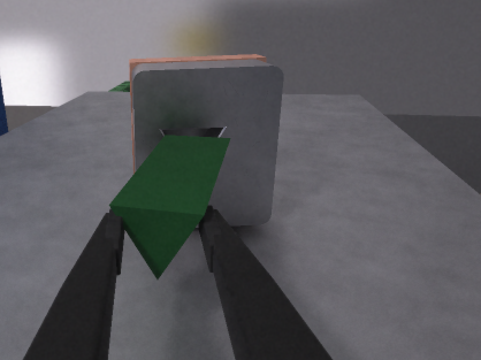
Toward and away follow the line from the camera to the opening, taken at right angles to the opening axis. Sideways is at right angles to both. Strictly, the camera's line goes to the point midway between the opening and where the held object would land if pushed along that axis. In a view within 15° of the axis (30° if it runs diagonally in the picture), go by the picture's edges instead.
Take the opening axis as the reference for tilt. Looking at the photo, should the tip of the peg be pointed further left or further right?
It should be pointed further left.
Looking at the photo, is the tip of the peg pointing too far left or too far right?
It's pointing too far right.
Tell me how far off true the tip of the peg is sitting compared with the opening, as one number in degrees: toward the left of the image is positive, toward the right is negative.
-18°
